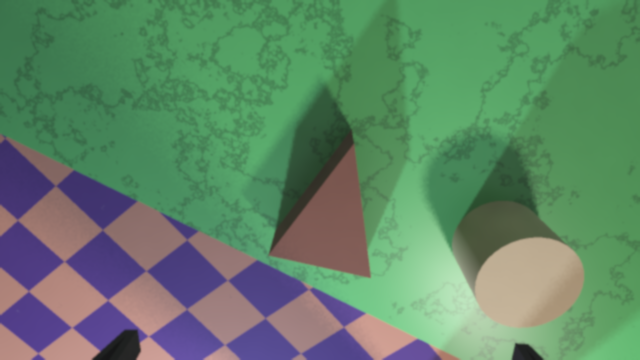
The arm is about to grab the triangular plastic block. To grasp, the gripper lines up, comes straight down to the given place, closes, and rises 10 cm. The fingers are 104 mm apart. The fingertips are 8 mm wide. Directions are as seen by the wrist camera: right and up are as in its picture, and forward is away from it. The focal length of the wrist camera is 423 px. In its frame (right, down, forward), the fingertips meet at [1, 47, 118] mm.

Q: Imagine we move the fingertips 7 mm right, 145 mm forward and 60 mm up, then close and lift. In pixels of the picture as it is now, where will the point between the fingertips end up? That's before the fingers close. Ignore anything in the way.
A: [332, 158]

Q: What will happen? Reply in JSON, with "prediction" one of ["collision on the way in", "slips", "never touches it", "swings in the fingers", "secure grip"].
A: {"prediction": "secure grip"}

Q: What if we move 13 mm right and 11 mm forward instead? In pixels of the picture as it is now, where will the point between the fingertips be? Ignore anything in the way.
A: [367, 333]

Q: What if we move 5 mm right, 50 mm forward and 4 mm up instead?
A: [334, 287]

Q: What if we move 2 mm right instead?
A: [330, 347]

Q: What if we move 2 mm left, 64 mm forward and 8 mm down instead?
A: [317, 306]

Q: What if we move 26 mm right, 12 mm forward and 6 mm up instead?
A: [409, 310]

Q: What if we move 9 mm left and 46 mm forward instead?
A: [298, 301]

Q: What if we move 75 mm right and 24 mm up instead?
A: [594, 260]
